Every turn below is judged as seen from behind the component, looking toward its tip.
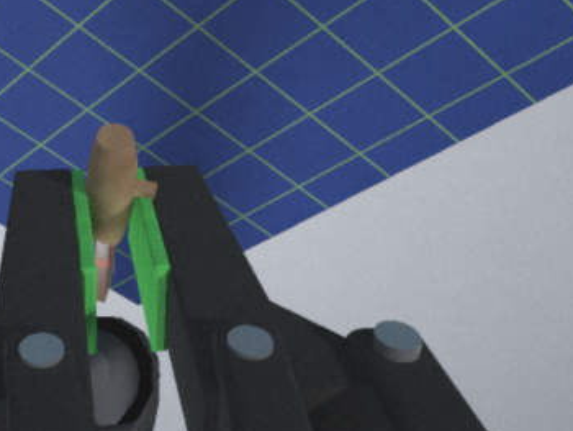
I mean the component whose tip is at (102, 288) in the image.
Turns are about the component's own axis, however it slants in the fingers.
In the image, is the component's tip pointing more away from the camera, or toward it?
away

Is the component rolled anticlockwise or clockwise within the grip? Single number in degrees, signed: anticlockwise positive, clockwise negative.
-19.4

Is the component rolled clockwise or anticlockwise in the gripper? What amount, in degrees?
19.4° clockwise
